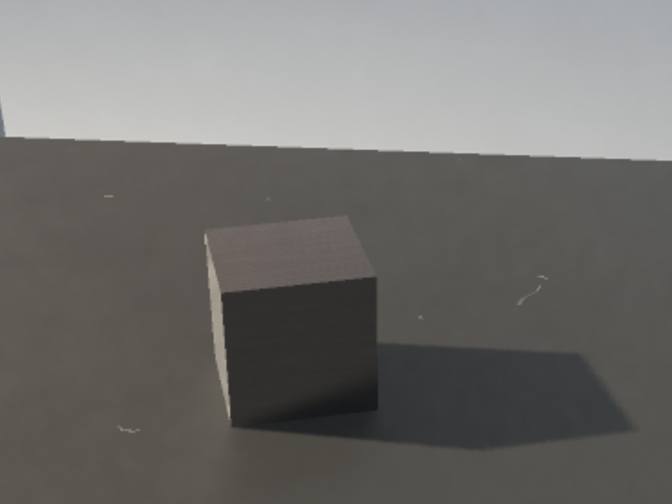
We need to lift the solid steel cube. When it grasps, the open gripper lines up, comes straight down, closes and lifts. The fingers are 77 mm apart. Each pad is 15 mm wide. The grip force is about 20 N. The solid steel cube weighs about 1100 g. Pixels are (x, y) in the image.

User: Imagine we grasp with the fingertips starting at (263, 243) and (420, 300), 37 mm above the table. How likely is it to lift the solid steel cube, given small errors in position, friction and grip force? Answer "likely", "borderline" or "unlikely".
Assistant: unlikely
